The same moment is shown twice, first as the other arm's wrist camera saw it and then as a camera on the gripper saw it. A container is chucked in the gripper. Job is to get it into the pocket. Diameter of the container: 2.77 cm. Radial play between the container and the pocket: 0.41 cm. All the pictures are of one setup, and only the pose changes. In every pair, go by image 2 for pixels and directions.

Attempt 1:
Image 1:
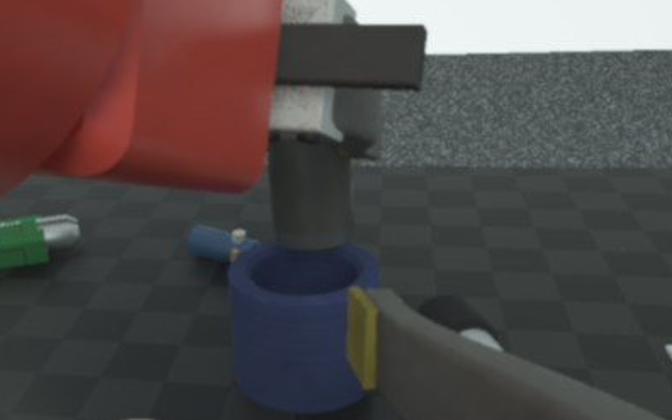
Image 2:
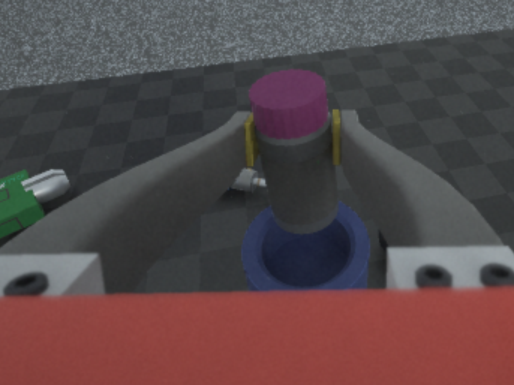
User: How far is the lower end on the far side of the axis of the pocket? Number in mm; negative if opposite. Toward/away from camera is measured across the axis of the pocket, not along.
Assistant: 12.2

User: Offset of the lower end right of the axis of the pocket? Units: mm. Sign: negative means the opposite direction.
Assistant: 0.9

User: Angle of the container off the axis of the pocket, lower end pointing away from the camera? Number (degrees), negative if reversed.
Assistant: -3
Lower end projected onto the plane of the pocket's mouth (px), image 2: [306, 217]

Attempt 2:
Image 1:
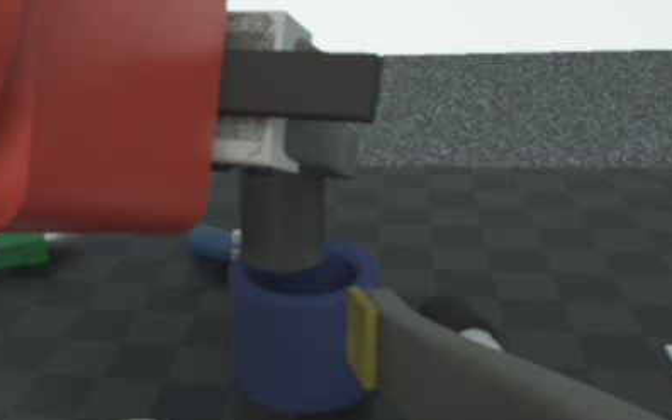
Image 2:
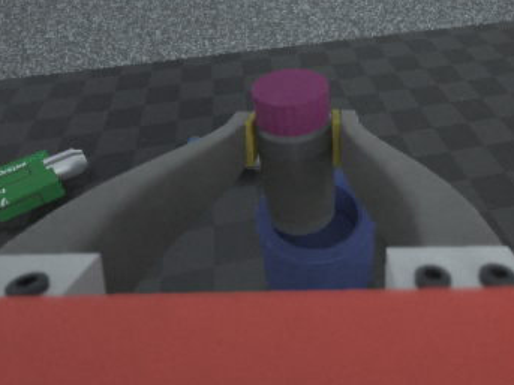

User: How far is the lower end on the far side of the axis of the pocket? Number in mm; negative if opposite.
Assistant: -3.6

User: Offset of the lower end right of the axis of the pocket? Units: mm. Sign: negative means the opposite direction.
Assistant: -6.0

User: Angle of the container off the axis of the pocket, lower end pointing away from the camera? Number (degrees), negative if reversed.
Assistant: -5
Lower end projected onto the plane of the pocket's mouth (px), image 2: [302, 217]
